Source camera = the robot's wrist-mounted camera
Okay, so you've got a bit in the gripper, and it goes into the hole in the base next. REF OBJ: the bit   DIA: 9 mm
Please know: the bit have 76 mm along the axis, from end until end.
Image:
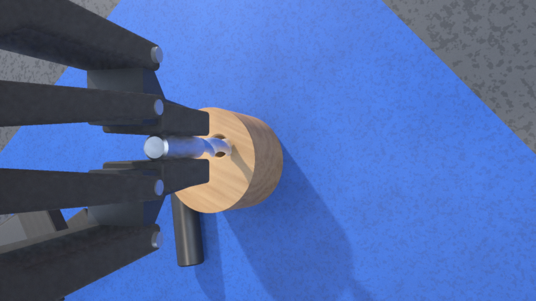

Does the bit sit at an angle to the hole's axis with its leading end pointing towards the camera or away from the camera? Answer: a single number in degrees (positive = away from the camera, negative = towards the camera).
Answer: 13
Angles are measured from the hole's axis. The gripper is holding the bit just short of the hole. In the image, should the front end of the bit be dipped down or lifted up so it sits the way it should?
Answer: down
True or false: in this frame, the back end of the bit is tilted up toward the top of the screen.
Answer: False
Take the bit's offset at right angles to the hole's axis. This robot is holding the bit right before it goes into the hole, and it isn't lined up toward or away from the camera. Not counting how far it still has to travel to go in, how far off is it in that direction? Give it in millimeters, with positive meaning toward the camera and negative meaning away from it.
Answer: +7 mm
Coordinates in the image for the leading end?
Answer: (227,147)
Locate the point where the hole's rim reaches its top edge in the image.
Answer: (219,135)
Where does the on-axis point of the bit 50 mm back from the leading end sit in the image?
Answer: (186,147)
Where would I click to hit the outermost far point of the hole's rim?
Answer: (208,145)
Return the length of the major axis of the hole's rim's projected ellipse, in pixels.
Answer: 22 px
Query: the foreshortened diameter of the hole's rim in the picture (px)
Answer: 19 px
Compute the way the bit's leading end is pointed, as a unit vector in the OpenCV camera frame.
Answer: [0.23, -0.01, 0.97]
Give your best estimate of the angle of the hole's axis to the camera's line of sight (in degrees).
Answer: 33°
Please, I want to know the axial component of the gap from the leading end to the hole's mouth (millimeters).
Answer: 2 mm
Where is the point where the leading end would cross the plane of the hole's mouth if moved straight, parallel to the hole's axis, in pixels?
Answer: (229,147)
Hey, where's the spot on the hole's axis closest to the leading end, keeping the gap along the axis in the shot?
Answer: (216,146)
